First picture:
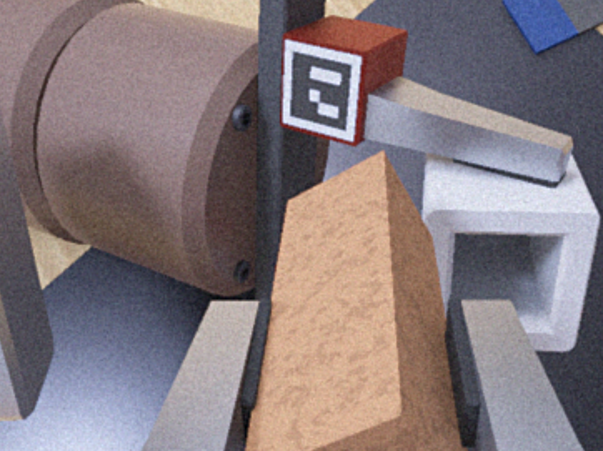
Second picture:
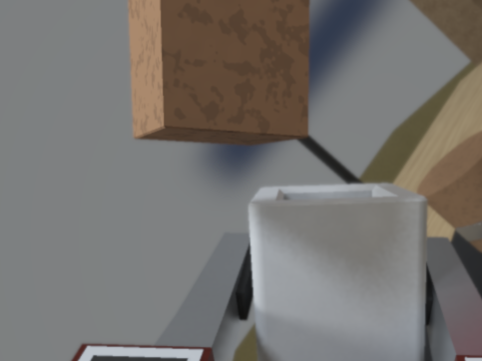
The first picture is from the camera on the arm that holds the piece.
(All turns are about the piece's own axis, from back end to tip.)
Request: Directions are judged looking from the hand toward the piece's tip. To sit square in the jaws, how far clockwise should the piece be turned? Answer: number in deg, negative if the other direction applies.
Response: 29

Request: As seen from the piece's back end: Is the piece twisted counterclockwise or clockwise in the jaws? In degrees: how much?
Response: counterclockwise, 29°

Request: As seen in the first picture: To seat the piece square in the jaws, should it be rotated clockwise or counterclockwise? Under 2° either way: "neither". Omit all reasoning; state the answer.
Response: clockwise
